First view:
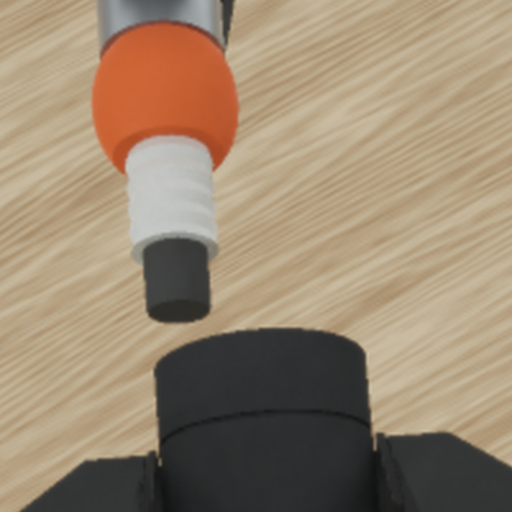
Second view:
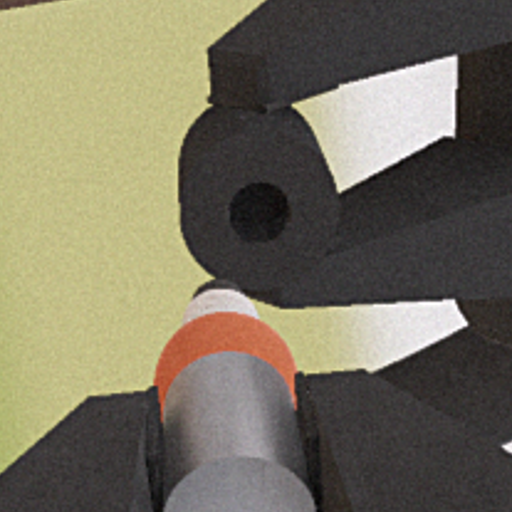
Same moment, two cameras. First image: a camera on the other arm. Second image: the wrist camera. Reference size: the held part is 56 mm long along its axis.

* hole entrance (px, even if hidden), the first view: (259, 367)
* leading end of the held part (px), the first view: (179, 312)
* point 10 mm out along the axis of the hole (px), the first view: (253, 282)
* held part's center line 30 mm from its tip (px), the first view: (163, 79)
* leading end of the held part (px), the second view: (218, 304)
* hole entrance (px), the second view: (259, 213)
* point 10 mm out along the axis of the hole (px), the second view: (264, 236)
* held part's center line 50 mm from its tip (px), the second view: (236, 489)
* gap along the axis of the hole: 10.1 mm
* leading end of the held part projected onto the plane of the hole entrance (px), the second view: (215, 278)
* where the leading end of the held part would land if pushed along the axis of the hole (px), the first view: (184, 393)
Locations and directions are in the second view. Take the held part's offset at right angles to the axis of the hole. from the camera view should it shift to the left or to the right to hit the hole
to the right
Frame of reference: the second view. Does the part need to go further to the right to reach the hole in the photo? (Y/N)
Y
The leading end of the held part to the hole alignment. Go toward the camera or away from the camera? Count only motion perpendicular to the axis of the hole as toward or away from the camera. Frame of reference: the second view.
toward
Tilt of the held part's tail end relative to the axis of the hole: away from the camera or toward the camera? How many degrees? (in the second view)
0°
